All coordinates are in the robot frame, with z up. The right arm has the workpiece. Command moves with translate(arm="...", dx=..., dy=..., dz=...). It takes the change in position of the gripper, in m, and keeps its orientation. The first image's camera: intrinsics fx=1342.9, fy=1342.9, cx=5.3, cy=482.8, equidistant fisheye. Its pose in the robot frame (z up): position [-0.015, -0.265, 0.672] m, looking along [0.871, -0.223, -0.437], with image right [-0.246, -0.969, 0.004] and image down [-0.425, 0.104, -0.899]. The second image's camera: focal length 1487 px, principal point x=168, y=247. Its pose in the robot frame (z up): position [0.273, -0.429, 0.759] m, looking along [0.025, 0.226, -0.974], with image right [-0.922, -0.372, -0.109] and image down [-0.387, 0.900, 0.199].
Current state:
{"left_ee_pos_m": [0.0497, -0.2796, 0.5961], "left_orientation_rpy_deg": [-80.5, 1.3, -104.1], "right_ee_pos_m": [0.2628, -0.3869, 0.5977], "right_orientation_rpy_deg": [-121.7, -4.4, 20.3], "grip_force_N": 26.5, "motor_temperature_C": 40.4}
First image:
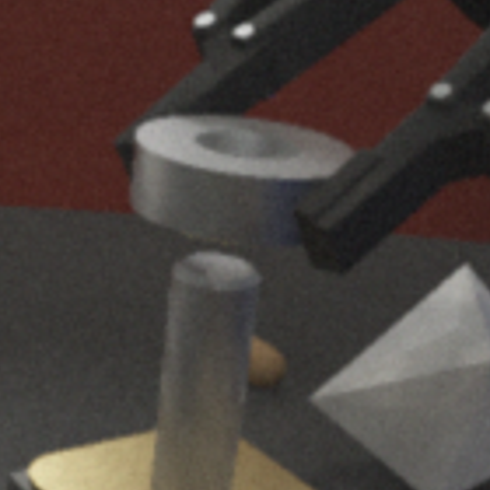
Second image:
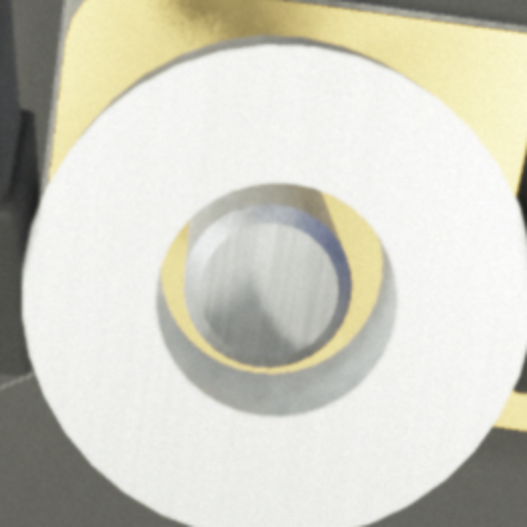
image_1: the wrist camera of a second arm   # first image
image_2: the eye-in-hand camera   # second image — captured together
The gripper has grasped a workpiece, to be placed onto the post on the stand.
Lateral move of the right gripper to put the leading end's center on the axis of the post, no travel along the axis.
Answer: translate(arm="right", dx=-0.0025, dy=0.0055, dz=-0.0001)
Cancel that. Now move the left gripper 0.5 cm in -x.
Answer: translate(arm="left", dx=-0.0050, dy=0.0000, dz=0.0000)
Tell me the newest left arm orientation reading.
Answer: [-80.5, 1.3, -104.1]
